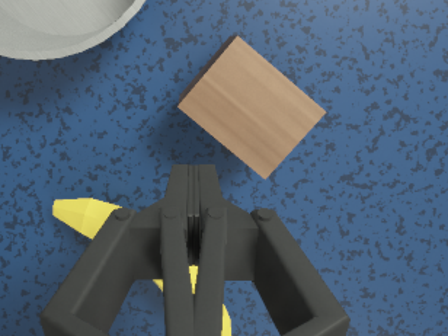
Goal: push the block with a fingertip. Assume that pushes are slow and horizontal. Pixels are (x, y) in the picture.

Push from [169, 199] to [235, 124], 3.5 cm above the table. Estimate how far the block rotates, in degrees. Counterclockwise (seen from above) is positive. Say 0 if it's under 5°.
0
